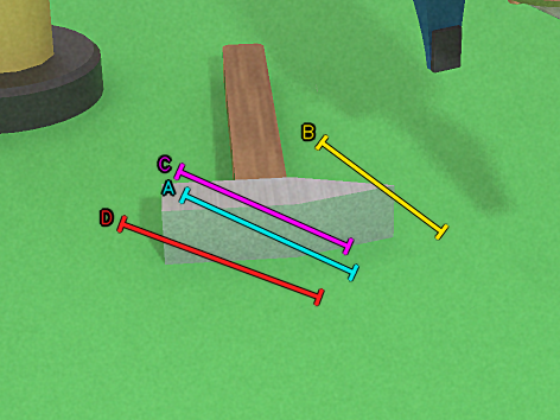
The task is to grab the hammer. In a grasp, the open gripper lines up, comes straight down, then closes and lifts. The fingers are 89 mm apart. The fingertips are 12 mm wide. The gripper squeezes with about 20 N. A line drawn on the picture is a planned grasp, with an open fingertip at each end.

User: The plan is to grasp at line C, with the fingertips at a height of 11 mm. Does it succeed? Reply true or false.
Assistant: true
